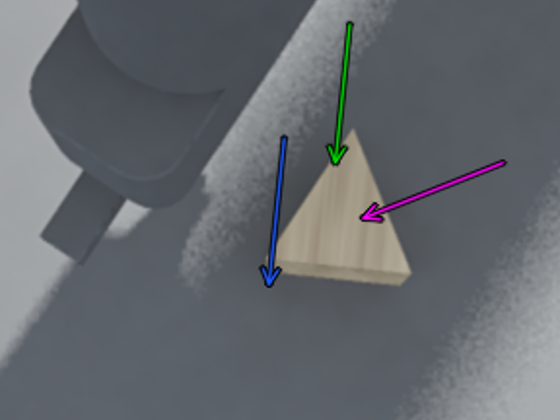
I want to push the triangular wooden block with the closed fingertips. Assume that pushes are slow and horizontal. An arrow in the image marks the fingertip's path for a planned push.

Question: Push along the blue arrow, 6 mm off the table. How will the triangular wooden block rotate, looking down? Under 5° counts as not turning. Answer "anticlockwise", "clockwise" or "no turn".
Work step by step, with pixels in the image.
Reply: The push goes from [284, 137] to [269, 284].
In the image, it goes mostly down.
The center of mass is at [340, 228]. Projected to the push's height, it's at [338, 232].
The push's line passes left of the center of mass.
Pushing down, left of the center of mass, turns it counterclockwise.
Answer: anticlockwise
